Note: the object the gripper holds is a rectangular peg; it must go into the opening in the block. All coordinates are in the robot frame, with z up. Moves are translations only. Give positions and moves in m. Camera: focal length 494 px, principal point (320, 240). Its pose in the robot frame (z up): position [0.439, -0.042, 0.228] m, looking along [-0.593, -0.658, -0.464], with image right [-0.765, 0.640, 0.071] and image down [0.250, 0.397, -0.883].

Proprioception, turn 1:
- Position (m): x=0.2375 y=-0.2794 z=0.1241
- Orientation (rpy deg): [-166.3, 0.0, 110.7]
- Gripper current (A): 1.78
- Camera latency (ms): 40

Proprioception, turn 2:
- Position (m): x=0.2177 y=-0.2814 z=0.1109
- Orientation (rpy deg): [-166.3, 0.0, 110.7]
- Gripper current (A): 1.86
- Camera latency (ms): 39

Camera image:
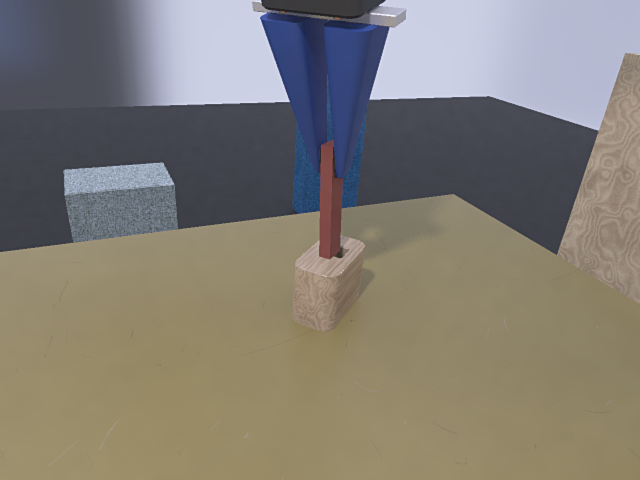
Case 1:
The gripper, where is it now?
x=0.2177 y=-0.2814 z=0.1109
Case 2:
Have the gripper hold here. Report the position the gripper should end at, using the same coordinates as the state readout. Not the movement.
x=0.2177 y=-0.2814 z=0.1109
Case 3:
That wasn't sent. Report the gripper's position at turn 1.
x=0.2375 y=-0.2794 z=0.1241
